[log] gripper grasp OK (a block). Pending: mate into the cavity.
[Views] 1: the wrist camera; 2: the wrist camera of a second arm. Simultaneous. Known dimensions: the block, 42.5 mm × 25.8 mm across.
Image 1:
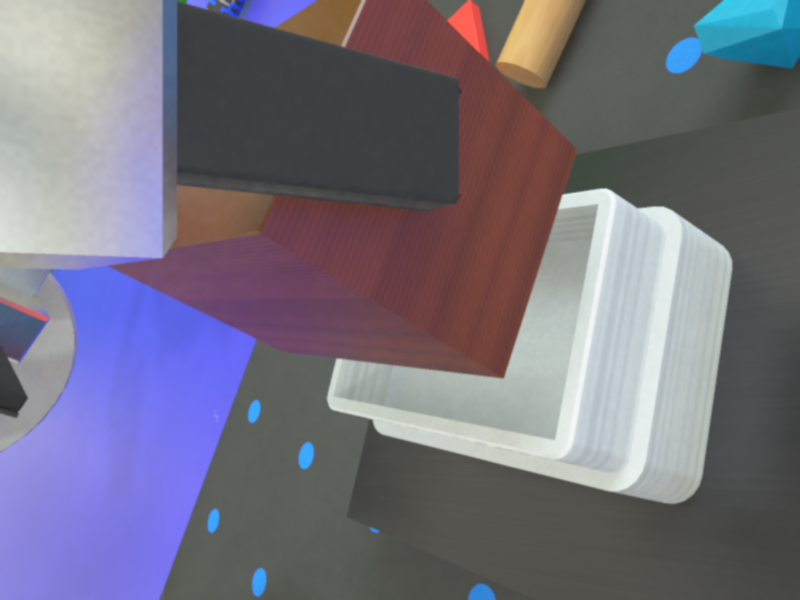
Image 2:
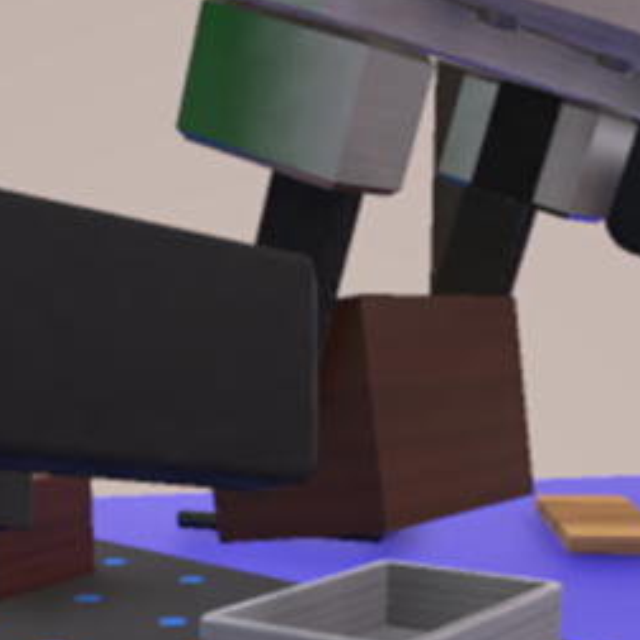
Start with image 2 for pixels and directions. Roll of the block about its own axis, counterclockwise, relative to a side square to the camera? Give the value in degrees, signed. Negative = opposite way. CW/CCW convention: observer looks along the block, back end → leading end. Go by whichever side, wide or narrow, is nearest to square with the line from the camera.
-31

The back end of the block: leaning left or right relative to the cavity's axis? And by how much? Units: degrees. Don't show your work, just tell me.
Left, 8°

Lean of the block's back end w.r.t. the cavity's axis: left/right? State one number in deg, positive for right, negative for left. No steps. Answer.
-8

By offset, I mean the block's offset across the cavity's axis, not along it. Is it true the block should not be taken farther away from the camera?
Yes

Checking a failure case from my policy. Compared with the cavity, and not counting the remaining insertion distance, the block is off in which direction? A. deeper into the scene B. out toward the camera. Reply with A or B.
A
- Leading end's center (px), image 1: (408, 267)
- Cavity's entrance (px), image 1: (444, 315)
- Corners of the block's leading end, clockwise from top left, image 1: (349, 197), (578, 150), (505, 379), (284, 352)
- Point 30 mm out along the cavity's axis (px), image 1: (250, 241)
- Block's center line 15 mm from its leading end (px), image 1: (315, 205)
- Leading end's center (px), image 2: (385, 518)
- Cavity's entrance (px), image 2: (392, 598)
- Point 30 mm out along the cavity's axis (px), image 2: (396, 377)
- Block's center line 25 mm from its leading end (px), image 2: (364, 335)
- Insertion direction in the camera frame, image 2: [-0.01, 0.97, 0.26]
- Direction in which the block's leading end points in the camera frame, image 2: [0.12, 0.98, 0.17]
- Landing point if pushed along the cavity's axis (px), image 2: (383, 591)
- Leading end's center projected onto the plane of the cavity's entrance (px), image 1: (467, 291)
